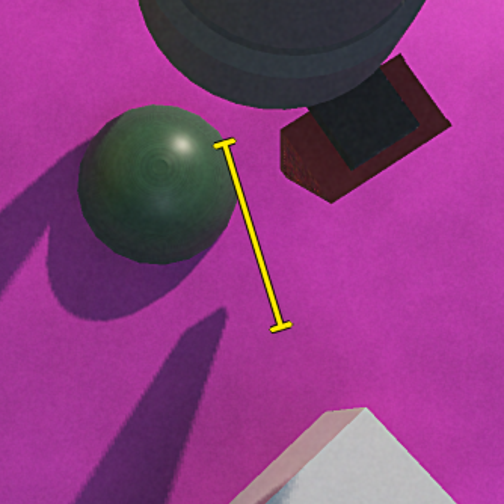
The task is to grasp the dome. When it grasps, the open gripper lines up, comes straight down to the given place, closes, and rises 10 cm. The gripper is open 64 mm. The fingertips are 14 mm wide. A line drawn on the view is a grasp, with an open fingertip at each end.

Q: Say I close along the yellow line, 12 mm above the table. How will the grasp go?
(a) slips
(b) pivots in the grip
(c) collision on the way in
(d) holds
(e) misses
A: c
